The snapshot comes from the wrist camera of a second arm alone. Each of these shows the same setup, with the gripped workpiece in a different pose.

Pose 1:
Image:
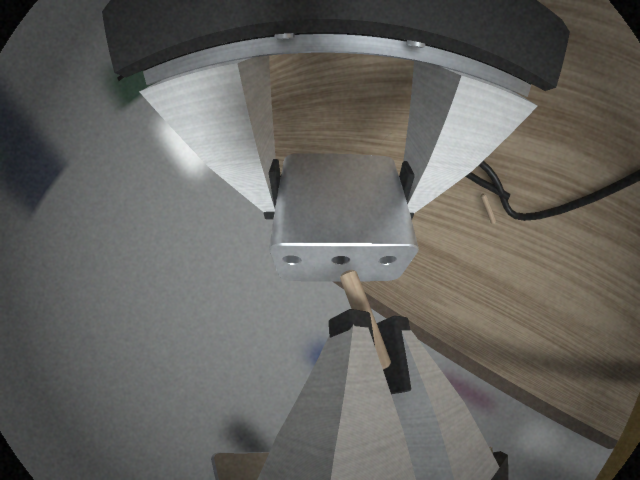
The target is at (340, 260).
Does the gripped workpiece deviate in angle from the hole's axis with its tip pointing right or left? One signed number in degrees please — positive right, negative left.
-18

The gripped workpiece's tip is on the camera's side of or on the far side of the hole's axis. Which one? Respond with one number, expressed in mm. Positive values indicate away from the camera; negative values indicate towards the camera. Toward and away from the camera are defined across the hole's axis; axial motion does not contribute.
-2.5

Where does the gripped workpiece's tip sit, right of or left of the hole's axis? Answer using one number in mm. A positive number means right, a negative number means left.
2.0

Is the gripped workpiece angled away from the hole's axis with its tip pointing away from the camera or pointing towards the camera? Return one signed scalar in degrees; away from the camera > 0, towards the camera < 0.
-12

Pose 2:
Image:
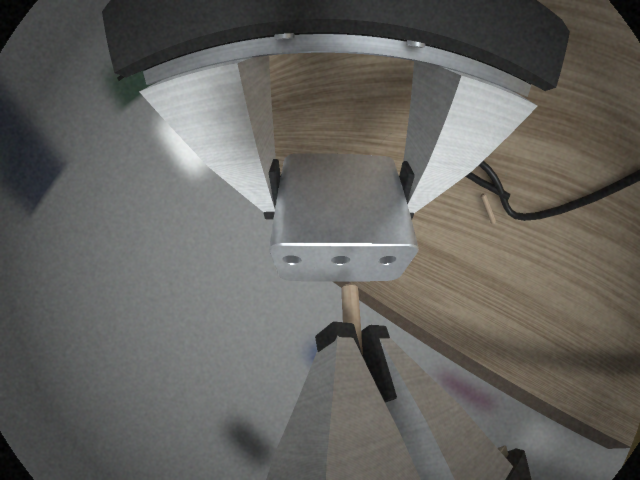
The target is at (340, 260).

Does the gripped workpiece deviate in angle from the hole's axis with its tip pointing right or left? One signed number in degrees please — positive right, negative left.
-1

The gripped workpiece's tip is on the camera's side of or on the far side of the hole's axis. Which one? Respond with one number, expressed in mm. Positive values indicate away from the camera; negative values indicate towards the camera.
3.8

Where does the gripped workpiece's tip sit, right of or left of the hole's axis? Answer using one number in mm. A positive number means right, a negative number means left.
2.6

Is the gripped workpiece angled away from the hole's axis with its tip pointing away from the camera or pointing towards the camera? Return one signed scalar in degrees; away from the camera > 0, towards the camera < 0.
0

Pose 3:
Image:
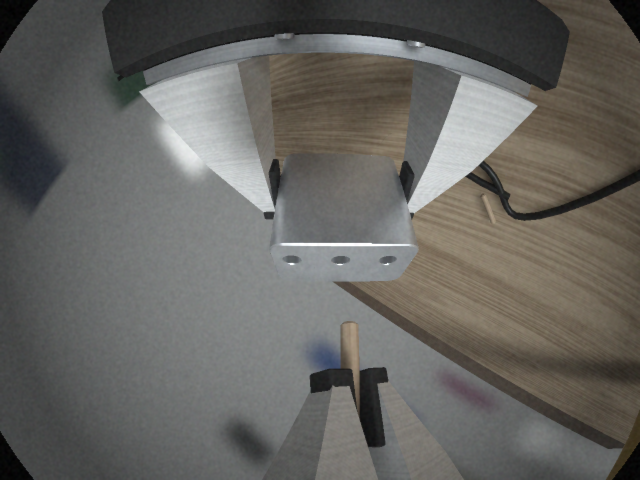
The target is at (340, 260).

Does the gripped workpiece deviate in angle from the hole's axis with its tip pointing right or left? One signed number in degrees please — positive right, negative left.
1

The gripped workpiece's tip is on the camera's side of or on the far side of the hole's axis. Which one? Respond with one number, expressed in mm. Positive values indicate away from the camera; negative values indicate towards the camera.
3.0

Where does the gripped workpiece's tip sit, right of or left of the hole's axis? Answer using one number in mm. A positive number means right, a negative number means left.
2.0

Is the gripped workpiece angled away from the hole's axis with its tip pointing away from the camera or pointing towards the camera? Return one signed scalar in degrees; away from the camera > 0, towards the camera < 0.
2

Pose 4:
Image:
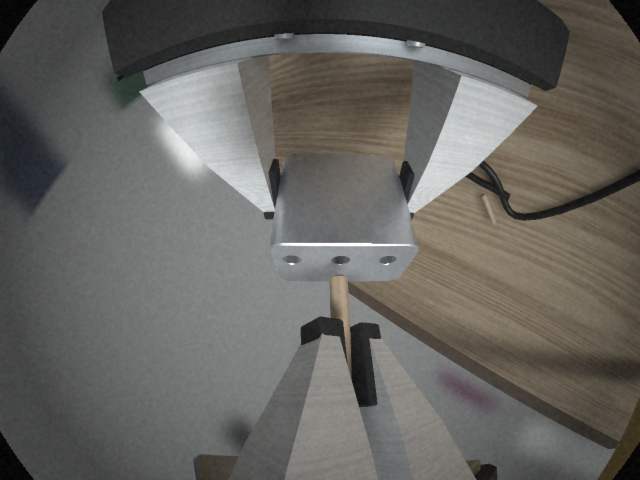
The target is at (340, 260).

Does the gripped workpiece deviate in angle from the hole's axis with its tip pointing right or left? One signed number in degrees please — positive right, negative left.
-1

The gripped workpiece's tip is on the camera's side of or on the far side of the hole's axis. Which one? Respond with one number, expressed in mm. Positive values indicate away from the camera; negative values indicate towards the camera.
-2.8

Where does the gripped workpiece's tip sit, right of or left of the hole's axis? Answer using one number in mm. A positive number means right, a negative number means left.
-0.9

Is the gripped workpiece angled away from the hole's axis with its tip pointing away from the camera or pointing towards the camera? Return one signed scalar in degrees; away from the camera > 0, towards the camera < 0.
-3

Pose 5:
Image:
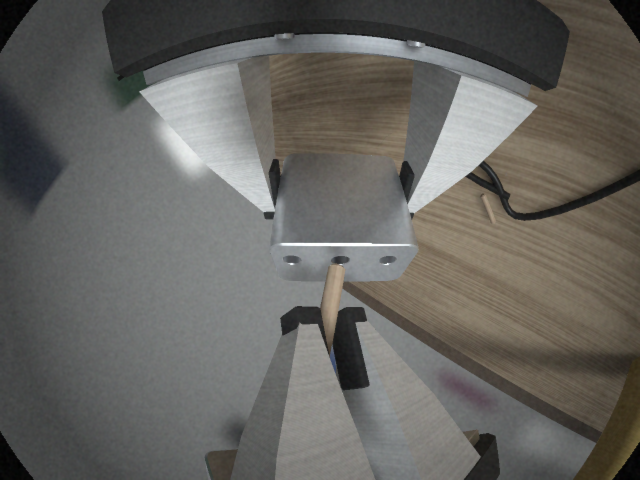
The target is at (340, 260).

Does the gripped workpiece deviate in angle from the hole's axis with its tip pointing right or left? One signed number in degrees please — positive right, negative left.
11

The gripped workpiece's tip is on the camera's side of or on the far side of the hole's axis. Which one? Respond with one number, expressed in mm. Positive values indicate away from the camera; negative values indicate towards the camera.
-1.7

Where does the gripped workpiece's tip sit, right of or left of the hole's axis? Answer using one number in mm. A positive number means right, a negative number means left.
-1.1

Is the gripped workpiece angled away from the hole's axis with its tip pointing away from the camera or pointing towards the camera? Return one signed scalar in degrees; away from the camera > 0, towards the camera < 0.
-3

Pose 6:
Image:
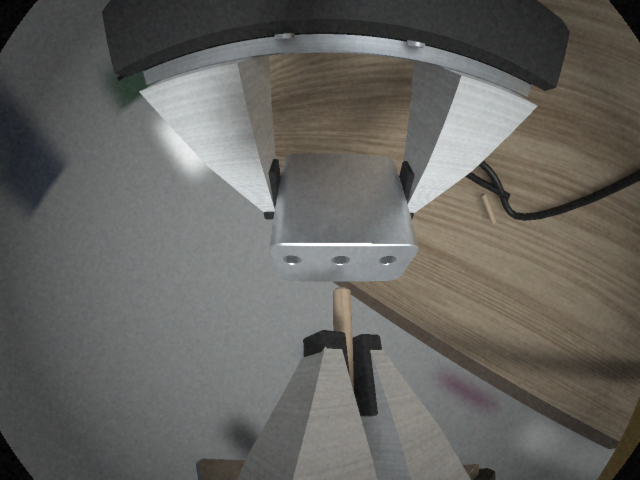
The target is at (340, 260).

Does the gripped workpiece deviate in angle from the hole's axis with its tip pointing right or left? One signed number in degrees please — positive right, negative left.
0

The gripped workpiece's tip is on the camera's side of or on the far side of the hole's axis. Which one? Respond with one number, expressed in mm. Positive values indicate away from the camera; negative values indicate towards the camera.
0.0

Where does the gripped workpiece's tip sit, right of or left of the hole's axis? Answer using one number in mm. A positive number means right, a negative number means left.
0.0

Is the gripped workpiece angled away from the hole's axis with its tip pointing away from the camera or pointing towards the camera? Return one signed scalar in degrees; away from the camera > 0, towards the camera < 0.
0

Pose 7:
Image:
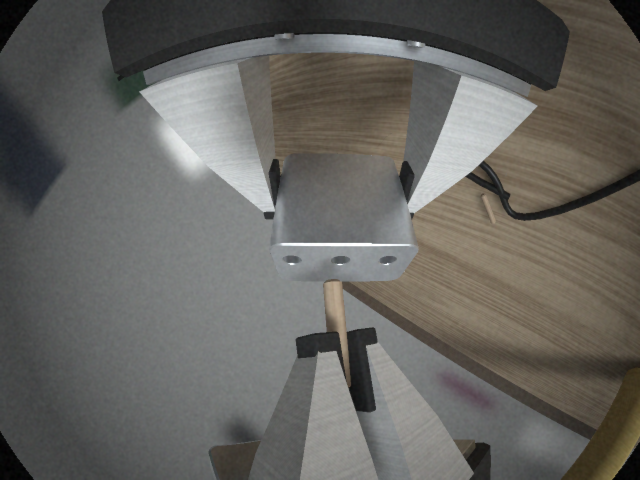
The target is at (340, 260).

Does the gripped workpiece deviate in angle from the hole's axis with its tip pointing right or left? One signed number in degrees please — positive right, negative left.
-4

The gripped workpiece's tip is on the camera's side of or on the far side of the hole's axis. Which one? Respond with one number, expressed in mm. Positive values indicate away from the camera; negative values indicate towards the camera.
-6.0

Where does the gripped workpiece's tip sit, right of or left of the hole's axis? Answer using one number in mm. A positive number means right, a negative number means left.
-2.8

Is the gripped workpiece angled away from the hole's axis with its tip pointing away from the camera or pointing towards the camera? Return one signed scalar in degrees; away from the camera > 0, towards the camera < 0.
-11

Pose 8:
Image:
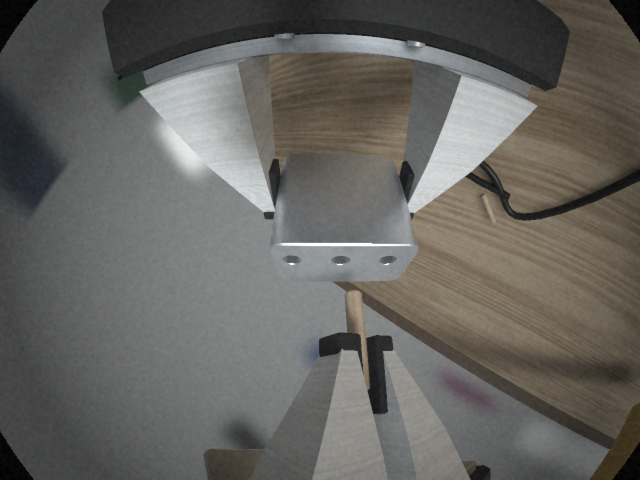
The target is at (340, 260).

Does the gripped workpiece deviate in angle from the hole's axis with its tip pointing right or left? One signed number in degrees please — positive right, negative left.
-2

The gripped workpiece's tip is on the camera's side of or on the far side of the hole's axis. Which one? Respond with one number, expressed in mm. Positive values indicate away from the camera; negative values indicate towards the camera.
3.2

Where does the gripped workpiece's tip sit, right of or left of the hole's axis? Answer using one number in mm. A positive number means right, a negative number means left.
3.6

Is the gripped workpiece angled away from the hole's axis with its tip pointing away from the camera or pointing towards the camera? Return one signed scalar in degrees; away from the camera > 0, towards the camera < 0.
2
